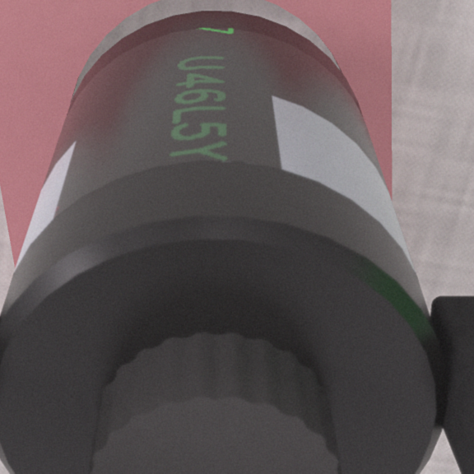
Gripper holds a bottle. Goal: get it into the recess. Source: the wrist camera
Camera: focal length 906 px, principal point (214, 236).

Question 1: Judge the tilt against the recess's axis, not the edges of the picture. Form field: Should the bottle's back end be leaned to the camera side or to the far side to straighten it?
The back end should be leaned 9° to the camera side.
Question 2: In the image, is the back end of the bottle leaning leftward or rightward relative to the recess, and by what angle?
Leftward, 4°
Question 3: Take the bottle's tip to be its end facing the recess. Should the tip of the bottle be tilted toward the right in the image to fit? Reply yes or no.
no
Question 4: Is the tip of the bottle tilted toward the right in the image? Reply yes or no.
yes
